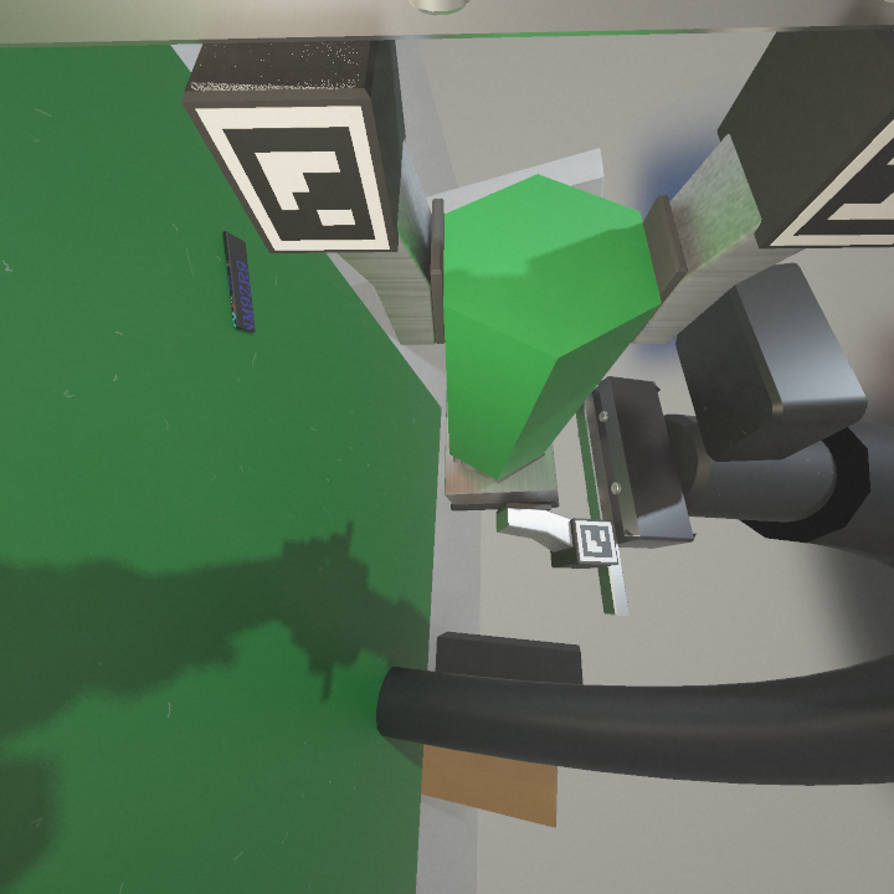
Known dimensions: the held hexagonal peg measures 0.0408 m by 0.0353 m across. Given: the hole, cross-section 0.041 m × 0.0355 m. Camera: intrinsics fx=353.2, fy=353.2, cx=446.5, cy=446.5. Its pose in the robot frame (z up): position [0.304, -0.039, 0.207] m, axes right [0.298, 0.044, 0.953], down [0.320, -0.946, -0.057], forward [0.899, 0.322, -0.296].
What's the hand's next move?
Swing the held hexagonal peg's tail end 11° left and 6° away from the camera, pivoting on its leading end. Then push it straight in.
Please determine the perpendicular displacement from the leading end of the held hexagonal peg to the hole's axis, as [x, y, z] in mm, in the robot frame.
[0.0, 0.0, 0.1]
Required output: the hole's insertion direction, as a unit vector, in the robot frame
[1.00, -0.06, -0.07]
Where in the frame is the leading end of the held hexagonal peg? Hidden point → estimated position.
[495, 429]
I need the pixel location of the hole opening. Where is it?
[496, 434]
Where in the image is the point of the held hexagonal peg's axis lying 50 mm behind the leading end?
[516, 355]
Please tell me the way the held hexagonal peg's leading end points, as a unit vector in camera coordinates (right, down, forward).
[0.02, 0.32, 0.95]
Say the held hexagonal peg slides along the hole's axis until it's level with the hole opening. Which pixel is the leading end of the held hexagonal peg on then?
[496, 434]
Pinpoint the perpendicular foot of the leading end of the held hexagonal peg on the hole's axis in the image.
[495, 429]
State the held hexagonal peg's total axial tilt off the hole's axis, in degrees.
13°
